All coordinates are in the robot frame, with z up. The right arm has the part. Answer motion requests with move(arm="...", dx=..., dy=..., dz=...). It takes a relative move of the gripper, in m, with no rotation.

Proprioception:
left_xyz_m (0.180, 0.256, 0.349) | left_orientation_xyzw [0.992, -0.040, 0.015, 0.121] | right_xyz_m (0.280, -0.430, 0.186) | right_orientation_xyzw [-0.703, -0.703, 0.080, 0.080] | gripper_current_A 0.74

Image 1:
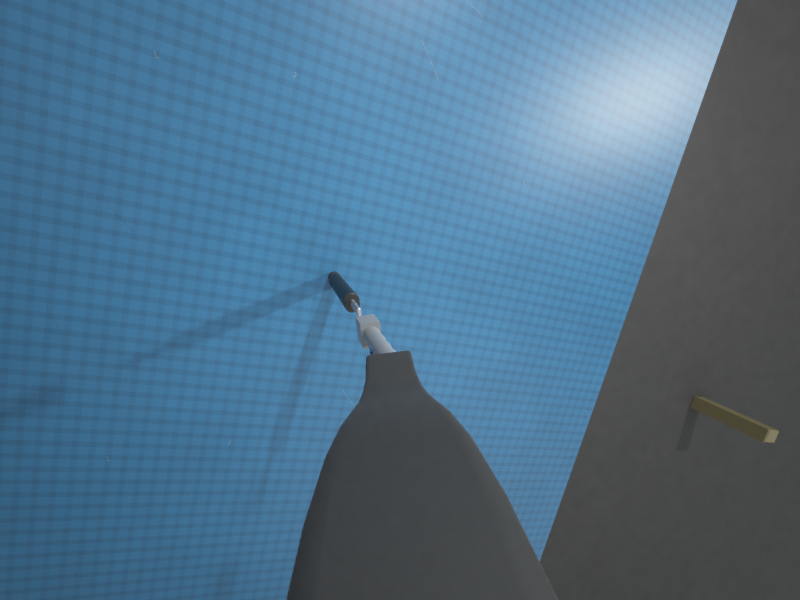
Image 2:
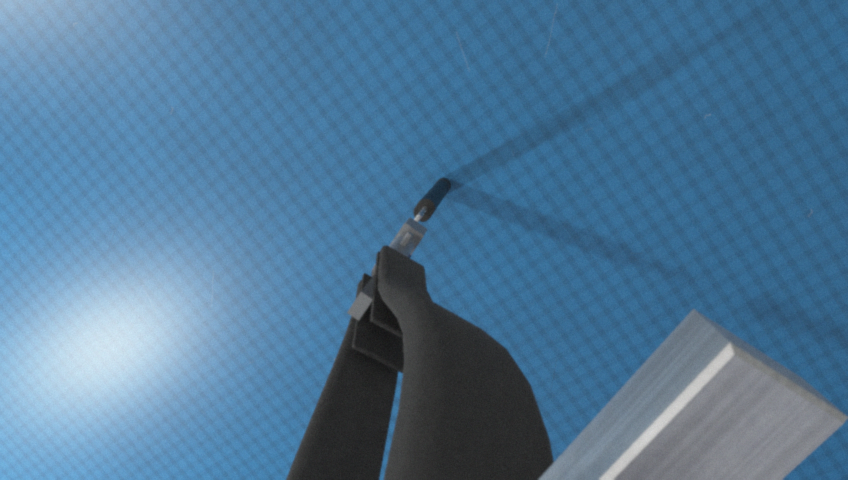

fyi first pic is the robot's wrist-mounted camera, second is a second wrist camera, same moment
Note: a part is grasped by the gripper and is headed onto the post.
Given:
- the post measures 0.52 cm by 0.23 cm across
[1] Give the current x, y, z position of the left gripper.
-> (0.180, 0.256, 0.349)
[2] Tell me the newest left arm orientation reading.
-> [0.992, -0.040, 0.015, 0.121]
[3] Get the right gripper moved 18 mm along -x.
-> move(arm="right", dx=-0.018, dy=0.000, dz=0.000)
